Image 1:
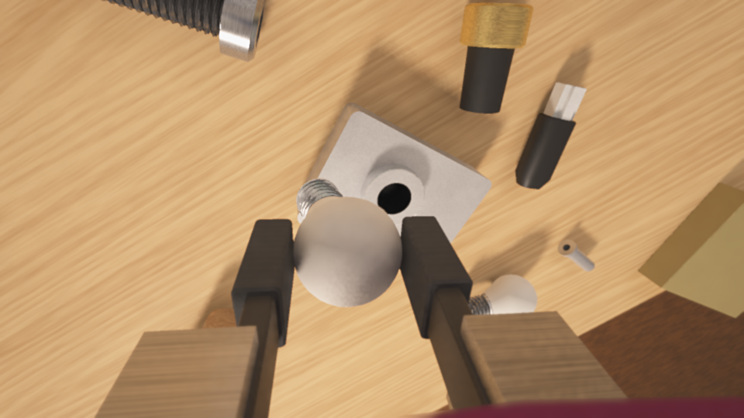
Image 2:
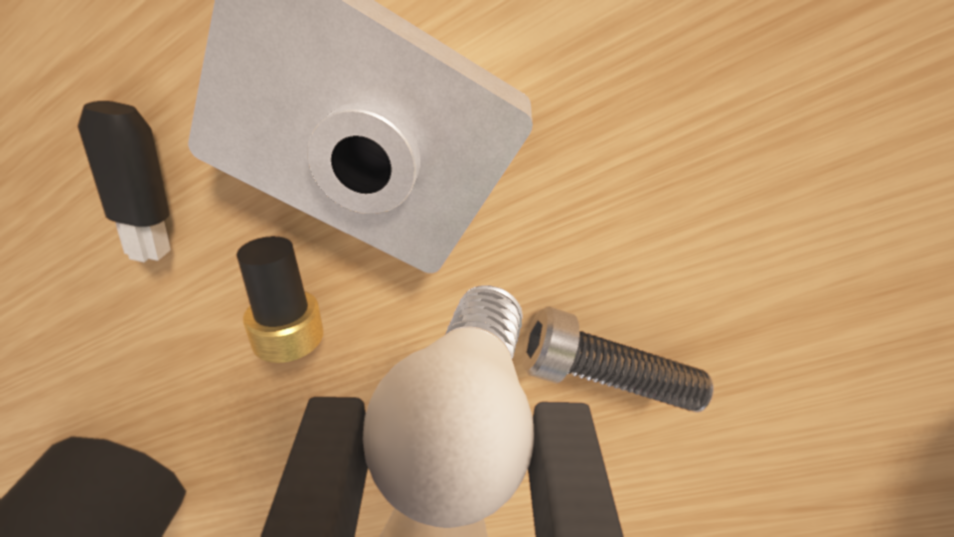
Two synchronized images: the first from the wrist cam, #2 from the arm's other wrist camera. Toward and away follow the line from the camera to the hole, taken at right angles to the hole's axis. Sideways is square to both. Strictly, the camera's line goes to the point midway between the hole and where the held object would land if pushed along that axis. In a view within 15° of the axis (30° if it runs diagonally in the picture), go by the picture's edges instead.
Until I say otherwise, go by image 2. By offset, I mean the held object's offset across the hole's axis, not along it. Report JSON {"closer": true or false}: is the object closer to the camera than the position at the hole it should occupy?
{"closer": false}
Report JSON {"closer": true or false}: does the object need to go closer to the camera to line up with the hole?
{"closer": true}
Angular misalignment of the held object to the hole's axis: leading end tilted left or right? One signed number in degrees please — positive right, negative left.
9.7
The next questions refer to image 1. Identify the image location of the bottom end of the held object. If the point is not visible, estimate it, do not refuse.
(317, 197)
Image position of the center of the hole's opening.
(394, 199)
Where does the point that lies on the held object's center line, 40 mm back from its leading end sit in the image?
(362, 275)
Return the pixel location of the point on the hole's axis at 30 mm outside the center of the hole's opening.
(416, 236)
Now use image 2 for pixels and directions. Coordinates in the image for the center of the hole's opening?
(361, 165)
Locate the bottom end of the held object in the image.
(491, 310)
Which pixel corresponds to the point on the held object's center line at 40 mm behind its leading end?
(428, 488)
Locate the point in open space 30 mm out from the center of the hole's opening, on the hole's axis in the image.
(317, 226)
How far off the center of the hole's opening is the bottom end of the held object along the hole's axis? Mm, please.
30 mm
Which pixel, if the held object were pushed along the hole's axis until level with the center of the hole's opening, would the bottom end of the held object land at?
(496, 236)
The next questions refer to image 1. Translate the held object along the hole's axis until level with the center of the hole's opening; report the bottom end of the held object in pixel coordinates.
(311, 163)
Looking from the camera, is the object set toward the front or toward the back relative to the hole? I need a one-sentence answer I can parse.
It is set toward the front.
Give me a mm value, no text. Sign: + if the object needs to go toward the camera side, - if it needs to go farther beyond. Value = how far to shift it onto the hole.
-30
